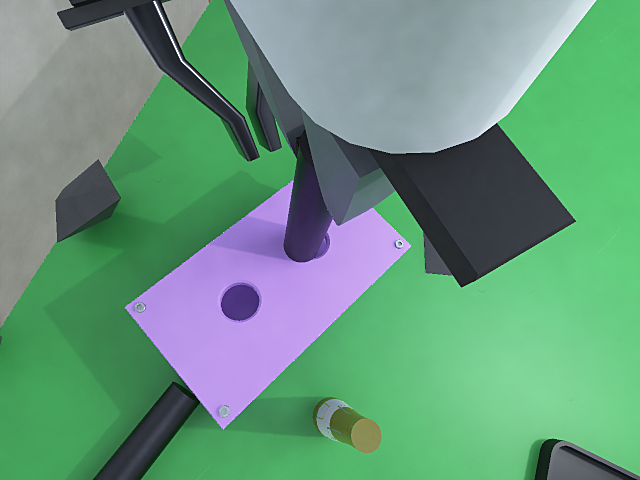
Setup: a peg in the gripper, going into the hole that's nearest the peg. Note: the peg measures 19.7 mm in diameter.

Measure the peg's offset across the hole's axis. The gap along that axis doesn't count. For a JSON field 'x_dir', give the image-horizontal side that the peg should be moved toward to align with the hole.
right

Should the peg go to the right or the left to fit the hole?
It should go to the right.

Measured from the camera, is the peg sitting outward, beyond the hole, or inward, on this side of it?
Inward

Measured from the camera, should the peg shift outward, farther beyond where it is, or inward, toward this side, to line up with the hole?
Outward
